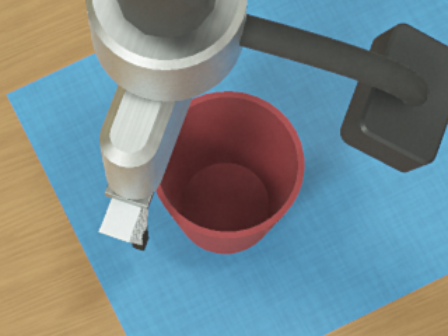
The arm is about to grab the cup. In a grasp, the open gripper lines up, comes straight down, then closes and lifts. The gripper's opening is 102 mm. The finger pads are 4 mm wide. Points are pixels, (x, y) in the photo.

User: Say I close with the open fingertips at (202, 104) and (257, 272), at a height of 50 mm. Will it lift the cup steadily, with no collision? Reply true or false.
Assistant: true
